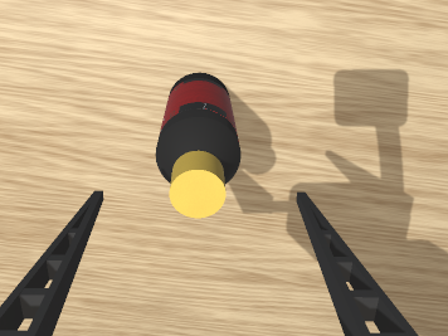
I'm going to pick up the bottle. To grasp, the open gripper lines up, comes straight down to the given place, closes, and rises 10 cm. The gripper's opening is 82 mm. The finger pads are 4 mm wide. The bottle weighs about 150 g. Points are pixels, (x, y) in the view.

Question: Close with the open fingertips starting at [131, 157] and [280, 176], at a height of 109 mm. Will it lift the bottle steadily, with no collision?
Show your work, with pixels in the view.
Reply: Way in: clear.
The fingers overlap it by 22 mm from their tips.
Width at the pads: 30 mm
Once gripped, the pads press on it about 15° from head-on.
Weight: about 150 g
Center of mass: [198, 131], 3 mm horizontally from the middle of where it's gripped
The pads can hold that.
Answer: Yes
